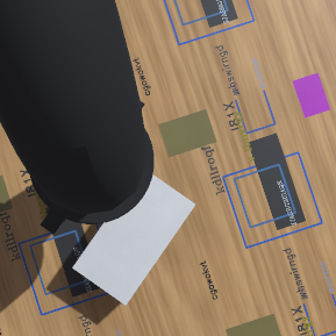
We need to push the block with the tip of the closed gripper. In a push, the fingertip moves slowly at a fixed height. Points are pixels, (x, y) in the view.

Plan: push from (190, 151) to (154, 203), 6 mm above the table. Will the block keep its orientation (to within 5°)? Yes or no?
Yes

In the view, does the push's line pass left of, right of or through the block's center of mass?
Through it

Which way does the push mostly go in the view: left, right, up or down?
down
